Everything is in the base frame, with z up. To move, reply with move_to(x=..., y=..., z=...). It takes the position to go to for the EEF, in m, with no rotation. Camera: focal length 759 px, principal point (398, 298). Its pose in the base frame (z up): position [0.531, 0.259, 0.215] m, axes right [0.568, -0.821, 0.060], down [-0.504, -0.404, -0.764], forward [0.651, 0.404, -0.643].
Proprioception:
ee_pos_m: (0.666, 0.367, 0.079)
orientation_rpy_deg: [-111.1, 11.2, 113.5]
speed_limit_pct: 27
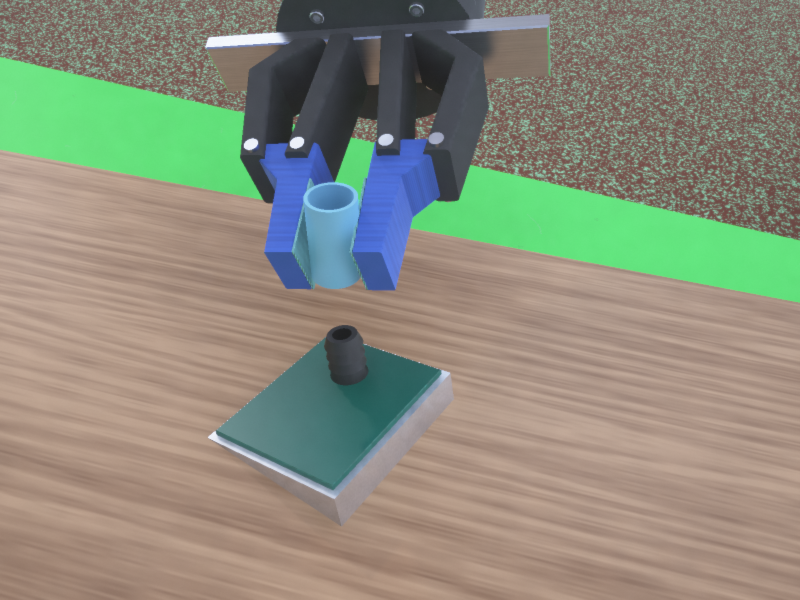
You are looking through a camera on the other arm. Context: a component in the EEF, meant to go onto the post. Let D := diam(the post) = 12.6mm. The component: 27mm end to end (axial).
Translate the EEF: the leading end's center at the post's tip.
move_to(x=0.663, y=0.363, z=0.059)
